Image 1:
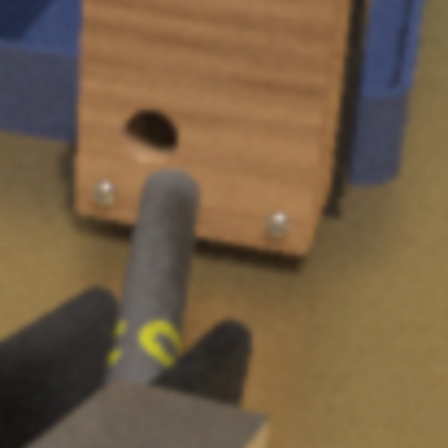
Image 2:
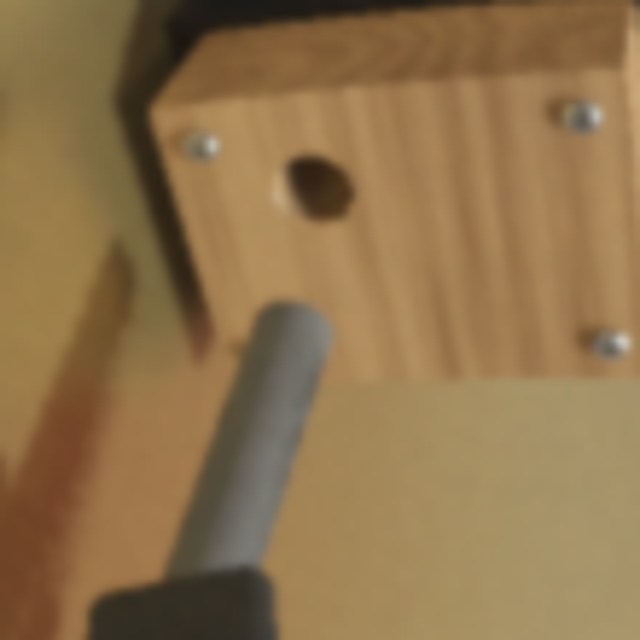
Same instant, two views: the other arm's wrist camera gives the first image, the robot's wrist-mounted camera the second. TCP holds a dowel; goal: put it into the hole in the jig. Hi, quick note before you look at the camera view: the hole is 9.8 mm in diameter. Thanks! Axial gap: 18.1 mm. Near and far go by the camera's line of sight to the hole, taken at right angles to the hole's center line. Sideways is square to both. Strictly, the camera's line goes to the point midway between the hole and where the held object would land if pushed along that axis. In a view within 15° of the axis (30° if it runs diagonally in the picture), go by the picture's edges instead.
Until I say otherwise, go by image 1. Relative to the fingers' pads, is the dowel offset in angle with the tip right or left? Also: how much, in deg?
Left, 15°

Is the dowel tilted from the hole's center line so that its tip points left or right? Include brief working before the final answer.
Tip at (171, 193)
30 mm back along its center line: (153, 304)
If it were straight, that would be at (114, 291)
The difference has a component of 39.7 px right
At about 7.03 px/mm, that's 39.7 / 7.03 = 5.6 mm
Its tail end leans asin(5.6 / 30) = 11° that way, so its tip points left
So: Left

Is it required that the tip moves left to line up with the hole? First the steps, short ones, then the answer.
Tip at (171, 193), hole at (150, 136)
Gap along the axis ≈ 18.1 mm
Pushed straight in, it lands at (199, 144)
Its miss has a component of 45.5 px right
Scale that way ≈ 5.79 px/mm
Offset = 45.5 / 5.79 = 7.9 mm
So: Yes
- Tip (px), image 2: (293, 328)
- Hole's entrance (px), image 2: (313, 190)
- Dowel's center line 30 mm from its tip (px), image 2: (225, 529)
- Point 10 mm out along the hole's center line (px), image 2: (293, 230)
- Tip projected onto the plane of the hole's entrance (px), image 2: (328, 250)
